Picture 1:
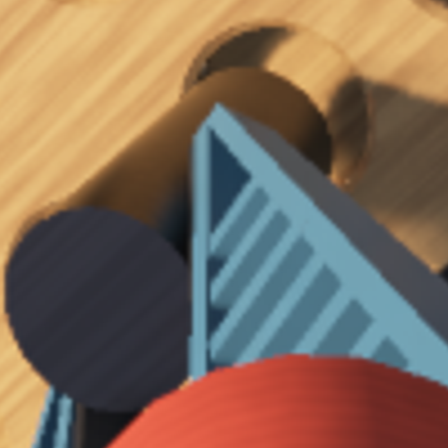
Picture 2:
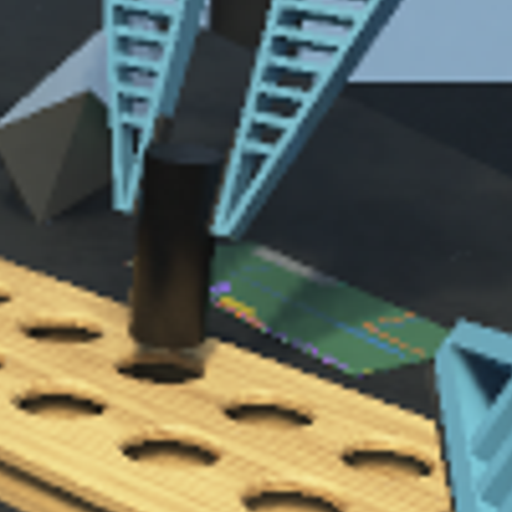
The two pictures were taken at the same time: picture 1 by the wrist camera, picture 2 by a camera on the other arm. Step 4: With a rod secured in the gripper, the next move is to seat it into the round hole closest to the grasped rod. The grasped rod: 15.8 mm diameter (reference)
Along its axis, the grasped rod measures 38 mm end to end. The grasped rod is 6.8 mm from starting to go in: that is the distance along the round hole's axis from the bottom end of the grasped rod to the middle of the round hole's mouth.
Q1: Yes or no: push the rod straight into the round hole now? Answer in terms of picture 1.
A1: Yes. It's lined up and straight, so slide it straight in.
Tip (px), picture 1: [251, 147]
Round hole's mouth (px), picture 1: [275, 119]
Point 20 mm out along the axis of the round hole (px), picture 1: [213, 186]
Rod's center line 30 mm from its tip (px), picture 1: [141, 267]
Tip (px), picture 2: [167, 335]
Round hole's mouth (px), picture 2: [160, 365]
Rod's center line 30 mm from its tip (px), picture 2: [179, 193]
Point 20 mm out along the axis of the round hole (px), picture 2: [168, 272]
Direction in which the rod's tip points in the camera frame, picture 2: [-0.10, 0.94, 0.32]
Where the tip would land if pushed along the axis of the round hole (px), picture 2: [164, 366]
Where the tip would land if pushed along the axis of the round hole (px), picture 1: [271, 126]

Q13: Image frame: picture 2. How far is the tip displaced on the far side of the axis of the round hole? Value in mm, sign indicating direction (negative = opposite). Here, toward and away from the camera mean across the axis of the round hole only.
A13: -0.4
